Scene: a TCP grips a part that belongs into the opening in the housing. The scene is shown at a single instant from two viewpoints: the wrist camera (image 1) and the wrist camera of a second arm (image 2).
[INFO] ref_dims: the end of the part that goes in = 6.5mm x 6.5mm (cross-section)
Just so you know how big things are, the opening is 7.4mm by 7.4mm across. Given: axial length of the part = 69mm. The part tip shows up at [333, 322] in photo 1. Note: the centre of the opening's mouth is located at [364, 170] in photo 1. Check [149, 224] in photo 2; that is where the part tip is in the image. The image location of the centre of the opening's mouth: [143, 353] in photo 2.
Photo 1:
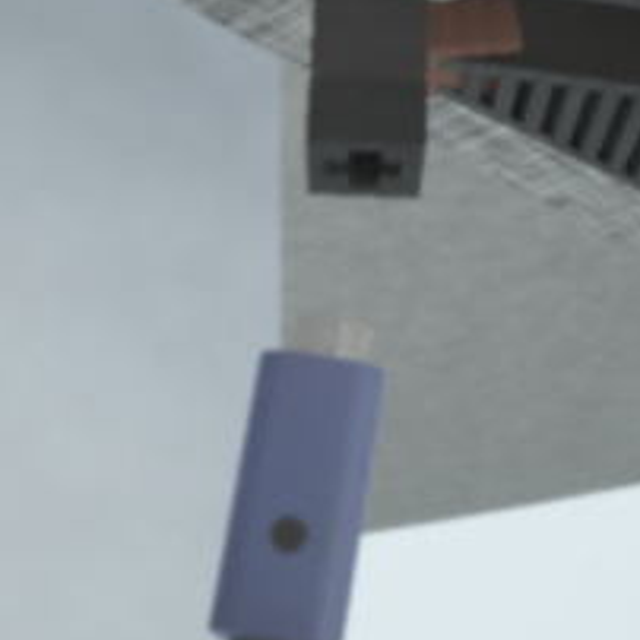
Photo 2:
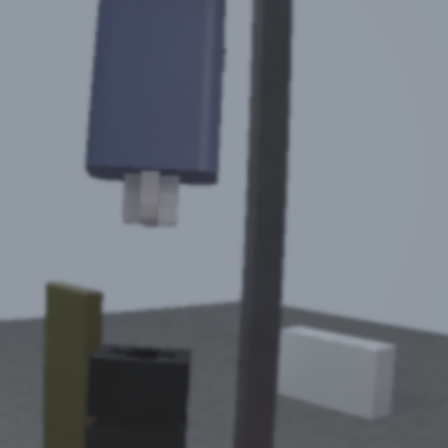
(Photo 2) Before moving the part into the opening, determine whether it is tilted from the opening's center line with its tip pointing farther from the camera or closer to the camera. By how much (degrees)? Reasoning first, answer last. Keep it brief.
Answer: If it were straight, the part would be seen about 90° from end-on
It's seen about 97° from end-on
Its tail end leans 97 - 90 = 7° farther from the camera, so its tip points closer to the camera
Final answer: 7 degrees closer
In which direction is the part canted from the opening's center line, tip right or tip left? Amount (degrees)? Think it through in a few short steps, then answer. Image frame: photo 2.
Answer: Tip at [149, 224]
20 mm back along its center line: [159, 62]
If it were straight, that would be at [158, 58]
The difference has a component of 1.0 px right
At about 8.24 px/mm, that's 1.0 / 8.24 = 0.1 mm
Its tail end leans asin(0.1 / 20) = 0° that way
Final answer: 0 degrees
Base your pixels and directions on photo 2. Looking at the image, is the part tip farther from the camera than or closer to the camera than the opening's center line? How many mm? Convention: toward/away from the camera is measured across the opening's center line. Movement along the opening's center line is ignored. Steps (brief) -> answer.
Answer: Photo 2: tip at [149, 224], opening at [143, 353]
Photo 1: tip at [333, 322], opening at [364, 170]
Let g be the gap along the axis, d the offset away from photo 2's camera, and s the offset to the right in photo 2
s ≈ -0.1 mm
In photo 2 it looks 15.3 mm out along the axis: 0.99 g + 0.15 d = 15.3
In photo 1 it looks -2.2 mm across the axis (right is positive): -1.0 d - 0.07 s = -2.2
Solving: g = 15.1 mm, d = 2.2 mm
Final answer: 2.2 mm farther
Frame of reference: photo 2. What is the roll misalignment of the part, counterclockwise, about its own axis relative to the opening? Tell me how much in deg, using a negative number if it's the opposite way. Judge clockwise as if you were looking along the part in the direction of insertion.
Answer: 1
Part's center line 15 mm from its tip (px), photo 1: [305, 485]
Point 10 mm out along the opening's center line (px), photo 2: [147, 268]
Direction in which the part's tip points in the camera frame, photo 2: [-0.06, 0.98, -0.18]
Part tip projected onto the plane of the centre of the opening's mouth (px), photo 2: [142, 350]
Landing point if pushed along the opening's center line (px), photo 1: [340, 171]
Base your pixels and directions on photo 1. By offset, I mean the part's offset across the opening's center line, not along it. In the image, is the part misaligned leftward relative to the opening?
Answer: Yes
